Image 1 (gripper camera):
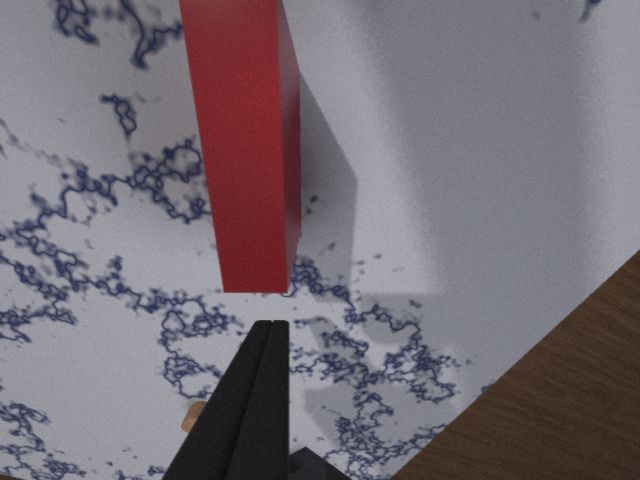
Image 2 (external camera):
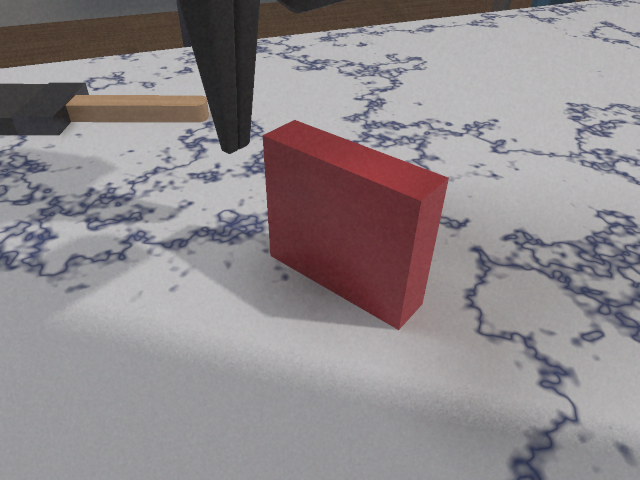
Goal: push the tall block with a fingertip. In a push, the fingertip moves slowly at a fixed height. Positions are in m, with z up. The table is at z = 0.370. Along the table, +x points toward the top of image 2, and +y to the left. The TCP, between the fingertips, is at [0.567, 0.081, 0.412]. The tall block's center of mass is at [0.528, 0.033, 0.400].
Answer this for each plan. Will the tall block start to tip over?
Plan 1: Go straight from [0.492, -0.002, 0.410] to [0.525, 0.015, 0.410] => No.
